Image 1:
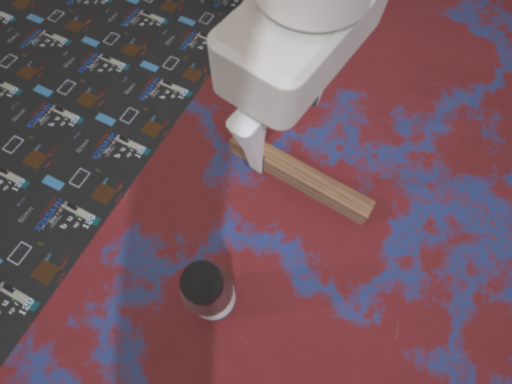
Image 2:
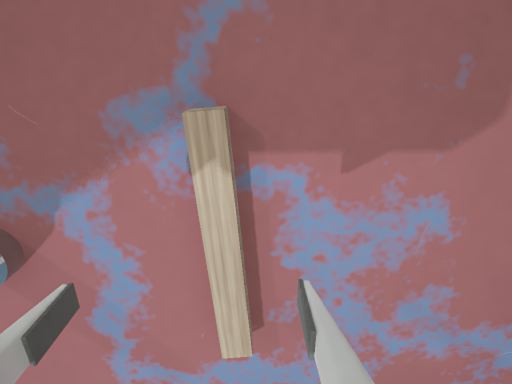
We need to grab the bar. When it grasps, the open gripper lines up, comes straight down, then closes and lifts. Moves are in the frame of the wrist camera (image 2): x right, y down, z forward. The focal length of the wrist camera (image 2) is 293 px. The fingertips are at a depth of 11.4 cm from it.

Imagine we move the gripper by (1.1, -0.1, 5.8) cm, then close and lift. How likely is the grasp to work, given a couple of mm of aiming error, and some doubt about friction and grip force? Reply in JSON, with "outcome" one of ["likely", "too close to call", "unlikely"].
{"outcome": "unlikely"}

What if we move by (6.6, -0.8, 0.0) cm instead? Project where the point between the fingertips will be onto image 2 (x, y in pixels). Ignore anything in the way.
(358, 272)

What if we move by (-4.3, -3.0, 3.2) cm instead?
(117, 210)
